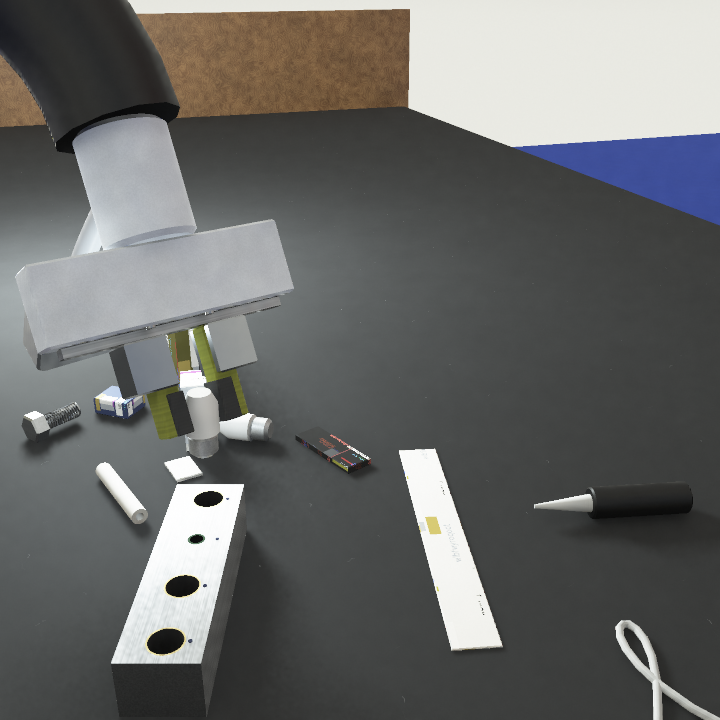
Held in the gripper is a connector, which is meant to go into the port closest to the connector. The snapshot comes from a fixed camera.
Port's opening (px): (208, 498)
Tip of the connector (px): (204, 453)
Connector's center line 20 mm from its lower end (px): (201, 421)
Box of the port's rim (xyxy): [193, 491, 223, 507]
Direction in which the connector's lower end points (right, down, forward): [0.00, 0.91, 0.41]
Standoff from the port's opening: 30 mm
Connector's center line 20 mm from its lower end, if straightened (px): (201, 421)
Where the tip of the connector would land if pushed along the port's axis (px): (208, 498)
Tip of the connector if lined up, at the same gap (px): (204, 453)
